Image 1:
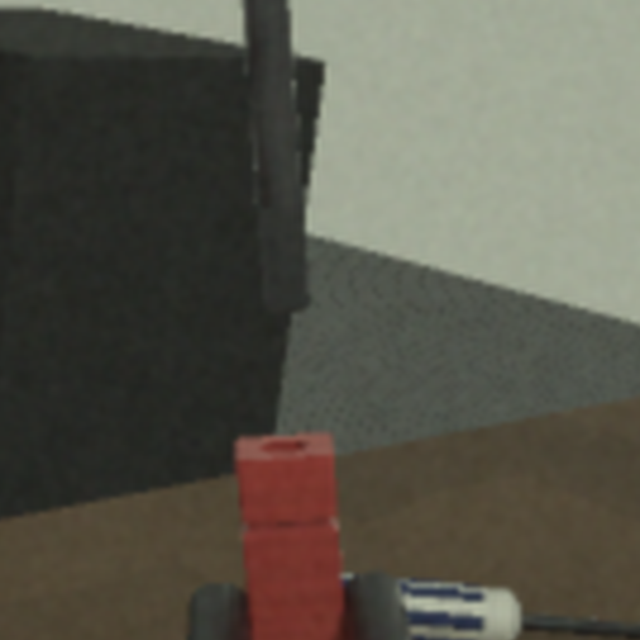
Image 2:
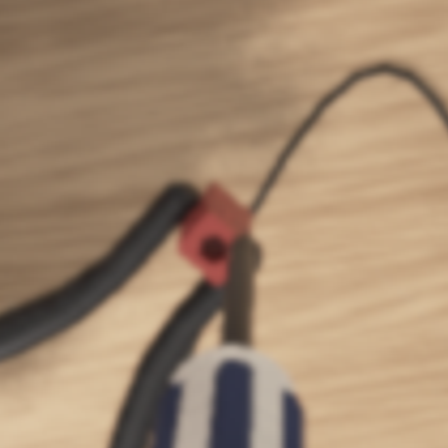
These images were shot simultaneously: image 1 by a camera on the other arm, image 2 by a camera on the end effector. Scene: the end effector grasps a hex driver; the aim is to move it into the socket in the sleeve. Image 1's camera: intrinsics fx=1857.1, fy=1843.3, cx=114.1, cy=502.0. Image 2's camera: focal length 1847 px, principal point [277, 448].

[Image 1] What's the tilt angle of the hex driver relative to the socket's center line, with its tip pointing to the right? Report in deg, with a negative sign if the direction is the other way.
0.0
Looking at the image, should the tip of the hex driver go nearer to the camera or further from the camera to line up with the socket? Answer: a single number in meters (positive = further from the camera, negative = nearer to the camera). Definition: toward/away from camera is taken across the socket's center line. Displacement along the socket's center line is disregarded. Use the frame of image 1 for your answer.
-0.0058
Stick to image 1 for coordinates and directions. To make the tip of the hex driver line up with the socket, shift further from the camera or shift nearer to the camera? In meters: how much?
0.0058 m nearer
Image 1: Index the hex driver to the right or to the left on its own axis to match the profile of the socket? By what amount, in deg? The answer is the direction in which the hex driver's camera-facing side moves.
Unclear from this view: somewhere between 18.0 degrees left and 19.0 degrees right. A closer look or another angle would help.
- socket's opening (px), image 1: [284, 446]
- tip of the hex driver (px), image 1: [287, 310]
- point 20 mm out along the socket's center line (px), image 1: [268, 232]
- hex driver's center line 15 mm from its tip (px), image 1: [276, 149]
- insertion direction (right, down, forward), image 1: [0.09, 0.96, 0.27]
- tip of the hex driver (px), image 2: [242, 246]
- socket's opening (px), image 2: [213, 249]
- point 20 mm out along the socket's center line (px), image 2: [209, 284]
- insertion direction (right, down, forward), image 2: [0.00, -0.35, 0.94]
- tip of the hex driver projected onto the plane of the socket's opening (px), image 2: [244, 227]
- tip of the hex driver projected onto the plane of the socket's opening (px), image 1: [295, 430]
